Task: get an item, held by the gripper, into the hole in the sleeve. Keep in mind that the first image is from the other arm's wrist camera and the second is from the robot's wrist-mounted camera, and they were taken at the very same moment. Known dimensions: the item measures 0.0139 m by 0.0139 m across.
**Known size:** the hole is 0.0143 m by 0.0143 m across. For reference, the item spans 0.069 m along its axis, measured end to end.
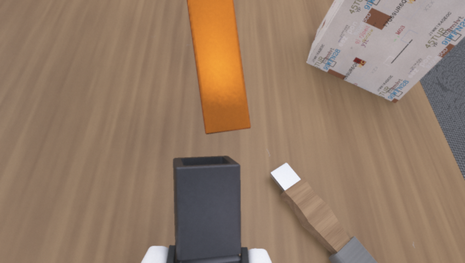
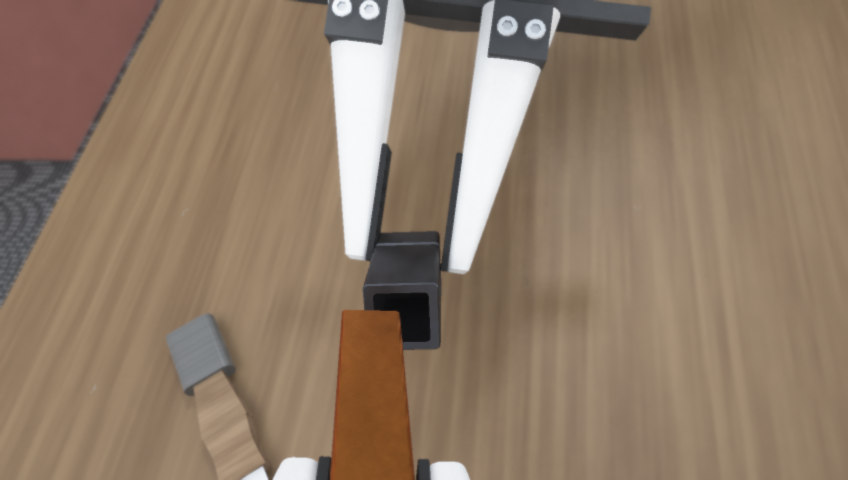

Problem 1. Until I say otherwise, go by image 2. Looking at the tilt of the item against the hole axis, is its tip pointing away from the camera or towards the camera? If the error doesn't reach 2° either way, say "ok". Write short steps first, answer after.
Tip at (369, 334)
30 mm back along its center line: (370, 418)
If it were straight, that would be at (352, 409)
The difference has a component of 6.5 px away from the camera
At about 4.19 px/mm, that's 6.5 / 4.19 = 1.6 mm
Its back end leans asin(1.6 / 30) = 3° that way, so its tip points towards the camera
So: Towards
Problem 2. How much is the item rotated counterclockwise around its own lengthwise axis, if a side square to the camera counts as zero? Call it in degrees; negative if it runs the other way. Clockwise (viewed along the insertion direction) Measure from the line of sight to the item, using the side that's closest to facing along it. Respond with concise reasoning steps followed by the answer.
Across its tip, its midline runs from (340, 333) to (398, 335)
Square to the camera, that would run from (340, 334) to (398, 333)
So it's rolled about 3° clockwise
So: -3
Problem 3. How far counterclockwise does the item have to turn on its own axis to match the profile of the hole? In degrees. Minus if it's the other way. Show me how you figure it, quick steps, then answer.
Across its tip, its midline runs from (340, 333) to (398, 335)
Matched to the hole, that would run from (341, 336) to (398, 331)
So it's rolled about 7° clockwise
So: 7
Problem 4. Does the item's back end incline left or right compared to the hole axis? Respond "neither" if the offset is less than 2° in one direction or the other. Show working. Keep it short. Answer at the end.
Tip at (369, 334)
30 mm back along its center line: (370, 418)
If it were straight, that would be at (352, 409)
The difference has a component of 19.4 px right
At about 5.06 px/mm, that's 19.4 / 5.06 = 3.8 mm
Its back end leans asin(3.8 / 30) = 7° that way, so its tip points left
So: Right
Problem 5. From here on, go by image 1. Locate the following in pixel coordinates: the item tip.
(227, 131)
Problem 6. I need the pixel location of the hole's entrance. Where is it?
(204, 160)
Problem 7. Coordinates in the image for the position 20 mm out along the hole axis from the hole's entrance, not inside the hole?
(203, 97)
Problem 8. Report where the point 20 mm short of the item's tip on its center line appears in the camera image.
(218, 68)
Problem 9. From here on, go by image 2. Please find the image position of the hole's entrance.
(402, 318)
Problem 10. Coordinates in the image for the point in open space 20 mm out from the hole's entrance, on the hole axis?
(396, 359)
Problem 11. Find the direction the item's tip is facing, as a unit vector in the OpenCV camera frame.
[-0.08, -0.42, 0.90]
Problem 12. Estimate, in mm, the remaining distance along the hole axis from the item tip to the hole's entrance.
9.3 mm
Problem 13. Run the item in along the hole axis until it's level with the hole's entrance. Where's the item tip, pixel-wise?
(373, 316)
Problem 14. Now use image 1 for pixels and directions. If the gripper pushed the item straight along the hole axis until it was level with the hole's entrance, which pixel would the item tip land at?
(227, 160)
